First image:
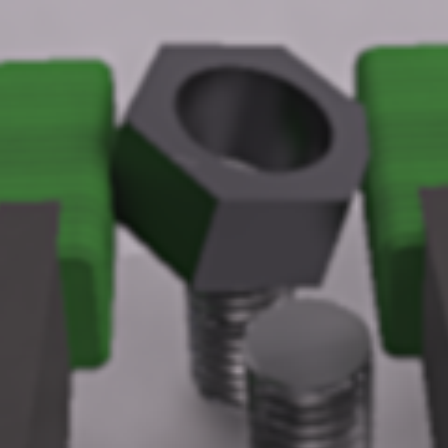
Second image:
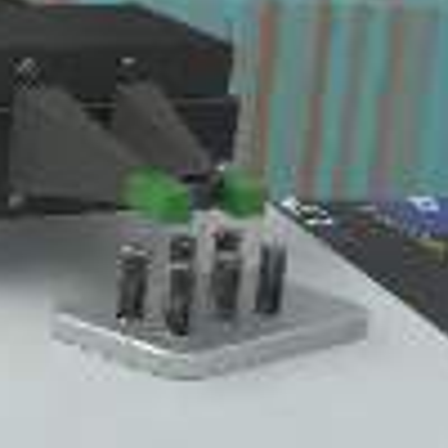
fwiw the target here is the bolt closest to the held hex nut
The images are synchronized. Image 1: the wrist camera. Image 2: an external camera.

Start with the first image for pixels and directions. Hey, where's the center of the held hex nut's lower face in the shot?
(224, 210)

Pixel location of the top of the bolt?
(307, 341)

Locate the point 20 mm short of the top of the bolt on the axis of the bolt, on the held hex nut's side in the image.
(303, 68)

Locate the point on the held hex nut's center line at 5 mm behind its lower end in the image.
(246, 142)

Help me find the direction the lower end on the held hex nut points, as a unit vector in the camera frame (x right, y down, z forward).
[-0.21, 0.80, 0.55]

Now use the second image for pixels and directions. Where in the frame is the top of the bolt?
(183, 238)

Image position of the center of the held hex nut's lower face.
(201, 201)

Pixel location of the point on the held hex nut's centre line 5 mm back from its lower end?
(198, 184)

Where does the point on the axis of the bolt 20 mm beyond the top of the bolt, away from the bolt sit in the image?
(190, 165)

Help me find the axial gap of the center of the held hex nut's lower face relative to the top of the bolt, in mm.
10.1

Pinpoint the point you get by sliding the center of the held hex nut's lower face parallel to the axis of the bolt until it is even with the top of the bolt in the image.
(197, 237)

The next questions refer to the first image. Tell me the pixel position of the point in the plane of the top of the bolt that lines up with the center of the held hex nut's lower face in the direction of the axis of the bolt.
(230, 340)

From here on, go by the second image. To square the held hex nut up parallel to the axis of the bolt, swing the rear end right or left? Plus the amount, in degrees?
13° right

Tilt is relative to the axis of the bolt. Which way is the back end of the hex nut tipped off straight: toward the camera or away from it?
The back end is tipped toward the camera.

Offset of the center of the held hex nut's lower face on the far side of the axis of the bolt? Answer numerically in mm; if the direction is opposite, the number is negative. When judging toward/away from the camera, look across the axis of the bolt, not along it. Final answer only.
2.4

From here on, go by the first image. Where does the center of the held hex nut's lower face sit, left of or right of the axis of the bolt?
left

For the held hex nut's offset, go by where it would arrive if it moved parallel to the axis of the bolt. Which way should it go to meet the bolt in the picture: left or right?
Right
